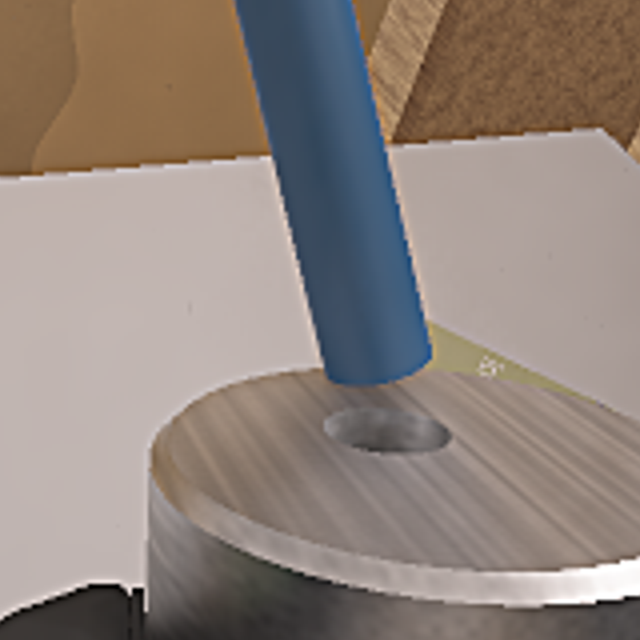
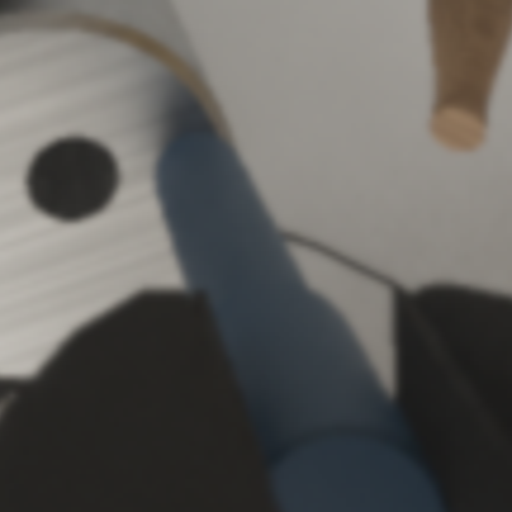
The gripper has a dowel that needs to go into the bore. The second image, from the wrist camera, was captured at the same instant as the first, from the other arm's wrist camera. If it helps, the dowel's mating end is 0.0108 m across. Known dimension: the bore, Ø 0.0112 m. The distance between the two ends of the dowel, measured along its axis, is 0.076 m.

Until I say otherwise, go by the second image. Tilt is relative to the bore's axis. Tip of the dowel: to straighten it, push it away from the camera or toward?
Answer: Toward
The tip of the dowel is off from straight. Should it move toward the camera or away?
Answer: toward
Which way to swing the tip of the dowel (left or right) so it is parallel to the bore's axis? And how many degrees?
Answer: left, 1 degree
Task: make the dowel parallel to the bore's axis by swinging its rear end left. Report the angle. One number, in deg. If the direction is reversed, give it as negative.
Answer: -1
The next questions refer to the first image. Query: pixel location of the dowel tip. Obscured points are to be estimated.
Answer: (378, 361)
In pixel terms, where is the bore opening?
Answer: (387, 430)
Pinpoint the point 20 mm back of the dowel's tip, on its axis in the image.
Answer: (332, 170)
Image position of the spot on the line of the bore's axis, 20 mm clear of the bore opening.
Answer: (397, 205)
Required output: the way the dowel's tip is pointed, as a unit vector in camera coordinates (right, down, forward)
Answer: [0.25, 0.96, 0.16]
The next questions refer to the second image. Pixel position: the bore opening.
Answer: (72, 179)
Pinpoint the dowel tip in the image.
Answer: (200, 179)
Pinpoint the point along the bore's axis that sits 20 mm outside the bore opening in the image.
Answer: (101, 288)
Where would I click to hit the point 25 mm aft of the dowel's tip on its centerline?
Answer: (232, 257)
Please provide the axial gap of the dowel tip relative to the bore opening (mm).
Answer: 2 mm
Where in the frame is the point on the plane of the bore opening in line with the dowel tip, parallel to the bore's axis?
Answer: (196, 171)
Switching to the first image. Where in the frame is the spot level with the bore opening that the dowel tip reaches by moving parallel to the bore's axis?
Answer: (377, 378)
